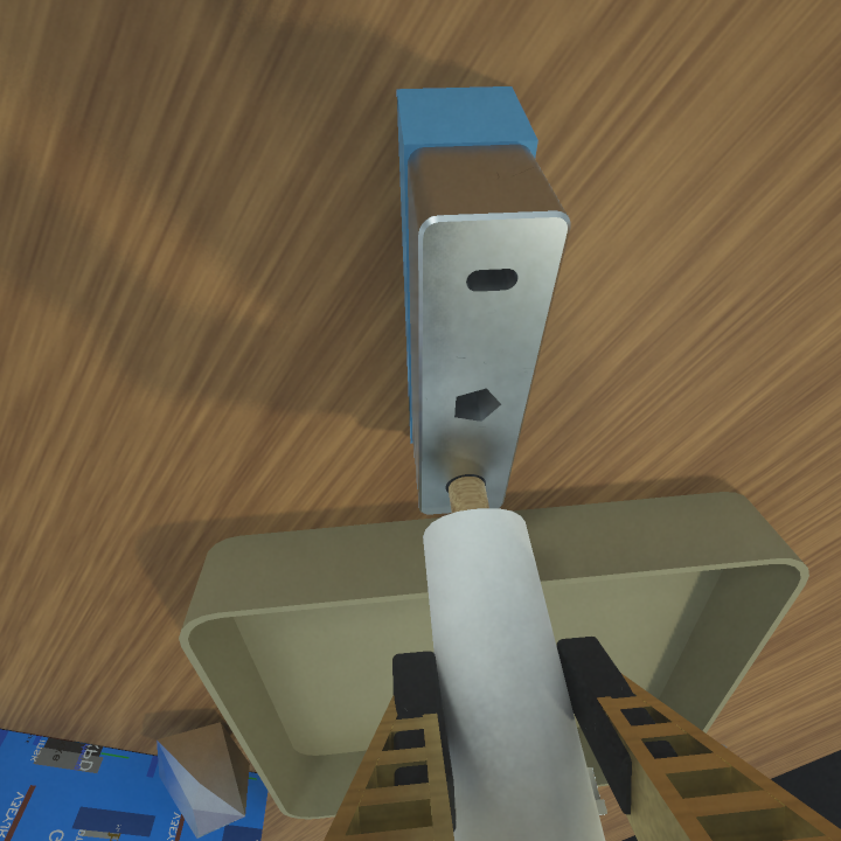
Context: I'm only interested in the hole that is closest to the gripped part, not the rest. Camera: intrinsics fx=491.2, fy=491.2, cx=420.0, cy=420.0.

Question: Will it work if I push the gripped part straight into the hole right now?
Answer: Yes. It's lined up and straight, so push it straight in.
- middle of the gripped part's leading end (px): (466, 486)
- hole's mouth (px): (465, 485)
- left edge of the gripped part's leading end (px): (449, 489)
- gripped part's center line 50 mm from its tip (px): (509, 735)
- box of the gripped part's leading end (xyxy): [449, 476, 483, 495]
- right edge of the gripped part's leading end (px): (483, 483)
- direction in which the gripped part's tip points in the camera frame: [-0.08, -0.75, 0.65]
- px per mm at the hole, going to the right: 4.3

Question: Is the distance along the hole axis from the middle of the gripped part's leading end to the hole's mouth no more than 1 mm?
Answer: yes
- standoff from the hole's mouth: 0.2 mm
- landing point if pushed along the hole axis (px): (466, 485)
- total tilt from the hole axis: 0.1°
